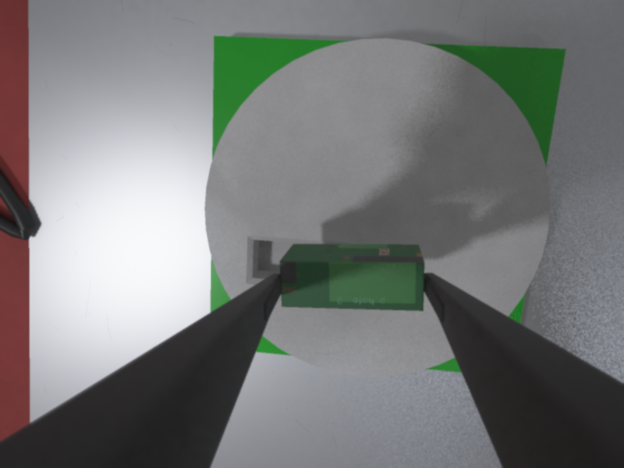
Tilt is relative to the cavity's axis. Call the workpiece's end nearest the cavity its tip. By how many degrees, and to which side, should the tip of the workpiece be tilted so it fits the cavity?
4° to the left

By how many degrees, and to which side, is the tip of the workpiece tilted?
4° to the right

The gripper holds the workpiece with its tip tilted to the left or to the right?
The tip is tilted to the right.

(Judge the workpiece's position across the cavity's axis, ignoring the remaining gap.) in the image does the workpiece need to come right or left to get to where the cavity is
left

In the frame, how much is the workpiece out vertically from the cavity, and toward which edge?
5 mm, toward the top edge

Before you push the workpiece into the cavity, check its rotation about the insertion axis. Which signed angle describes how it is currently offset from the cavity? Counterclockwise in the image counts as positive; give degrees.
+5°

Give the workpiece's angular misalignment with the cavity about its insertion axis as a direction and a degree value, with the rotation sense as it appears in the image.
anticlockwise 5 deg
